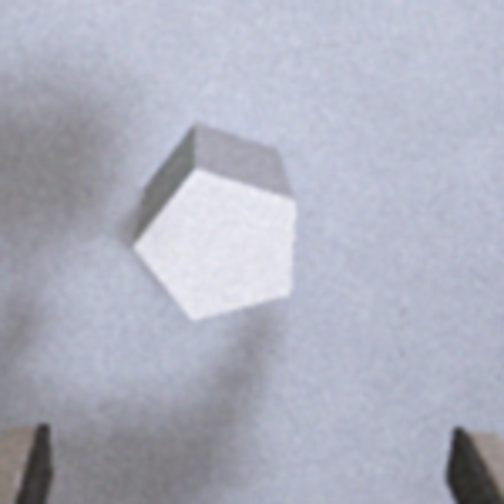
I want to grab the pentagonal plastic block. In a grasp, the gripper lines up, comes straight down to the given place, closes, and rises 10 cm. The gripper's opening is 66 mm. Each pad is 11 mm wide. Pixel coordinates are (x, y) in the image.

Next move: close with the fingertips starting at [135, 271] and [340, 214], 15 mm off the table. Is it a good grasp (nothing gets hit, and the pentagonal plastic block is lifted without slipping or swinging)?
Yes
